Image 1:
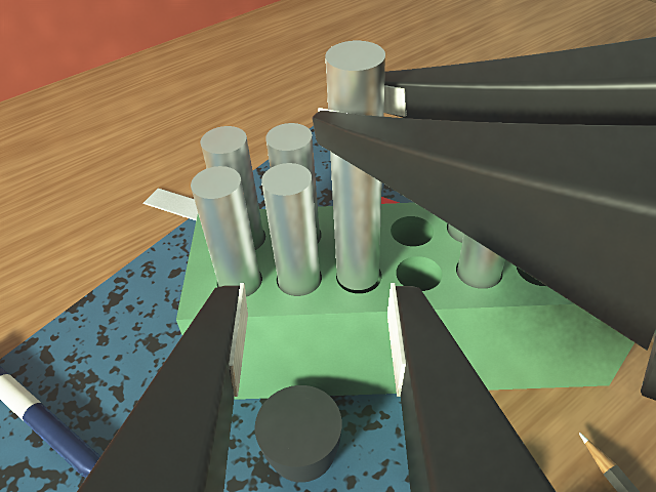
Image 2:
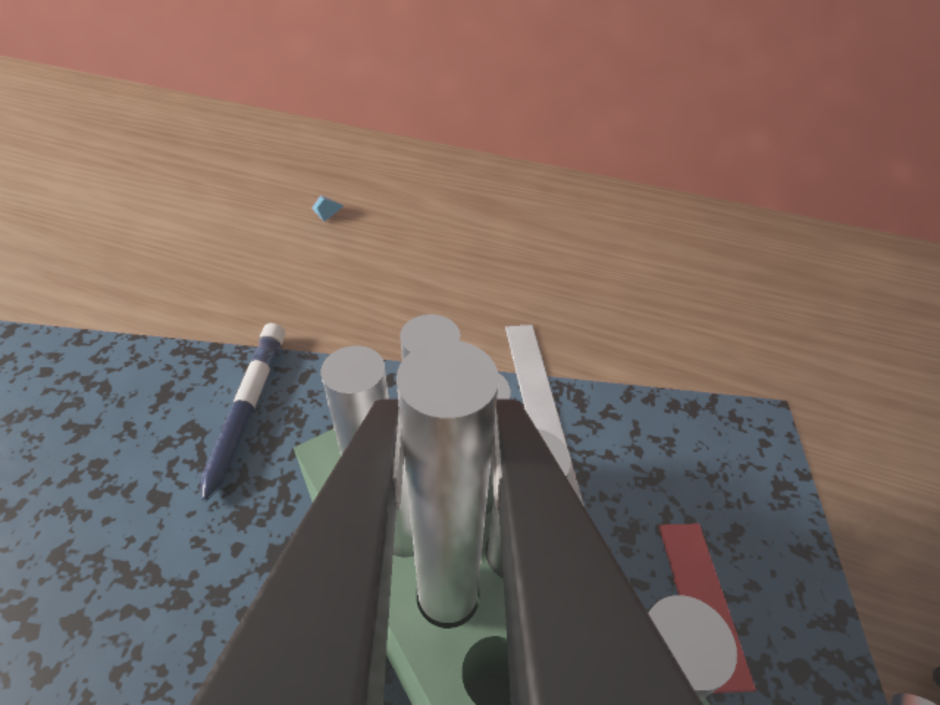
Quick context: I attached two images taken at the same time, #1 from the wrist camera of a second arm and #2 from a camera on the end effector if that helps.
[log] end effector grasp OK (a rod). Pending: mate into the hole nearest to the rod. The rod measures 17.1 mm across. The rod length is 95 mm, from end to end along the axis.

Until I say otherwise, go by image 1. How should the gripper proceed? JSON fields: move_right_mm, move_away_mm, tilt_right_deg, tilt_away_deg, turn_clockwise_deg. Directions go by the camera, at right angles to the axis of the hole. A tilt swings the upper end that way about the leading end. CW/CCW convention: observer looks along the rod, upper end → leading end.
{"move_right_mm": 0.4, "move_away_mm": -0.1, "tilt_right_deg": 0, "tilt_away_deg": 0, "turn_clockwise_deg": 0}
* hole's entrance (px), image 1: x=358, y=275
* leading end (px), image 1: x=357, y=273
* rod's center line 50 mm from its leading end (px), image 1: x=356, y=178
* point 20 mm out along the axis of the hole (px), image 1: x=358, y=241
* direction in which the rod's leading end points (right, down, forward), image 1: [0.05, 0.69, 0.73]
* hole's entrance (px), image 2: x=448, y=594
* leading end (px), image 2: x=447, y=592
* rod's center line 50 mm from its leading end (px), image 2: x=447, y=508
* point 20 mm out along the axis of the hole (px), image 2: x=448, y=566
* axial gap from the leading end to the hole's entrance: 1.2 mm
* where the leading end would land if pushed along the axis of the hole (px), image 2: x=447, y=593
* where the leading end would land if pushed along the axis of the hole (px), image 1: x=357, y=275
